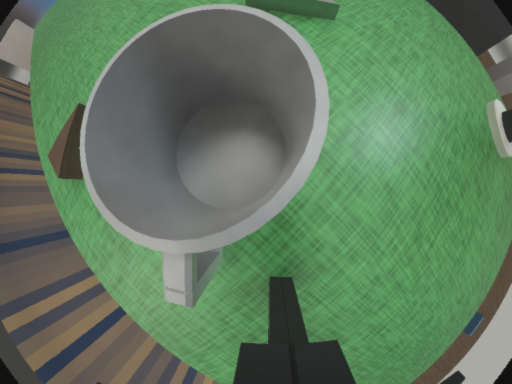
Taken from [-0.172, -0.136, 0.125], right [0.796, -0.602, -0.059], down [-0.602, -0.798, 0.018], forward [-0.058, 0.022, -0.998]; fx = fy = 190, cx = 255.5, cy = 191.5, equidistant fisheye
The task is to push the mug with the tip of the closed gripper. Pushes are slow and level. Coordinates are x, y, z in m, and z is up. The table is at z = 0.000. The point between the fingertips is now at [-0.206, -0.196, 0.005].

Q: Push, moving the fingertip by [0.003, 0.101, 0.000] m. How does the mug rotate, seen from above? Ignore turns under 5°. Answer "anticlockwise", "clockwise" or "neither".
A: clockwise
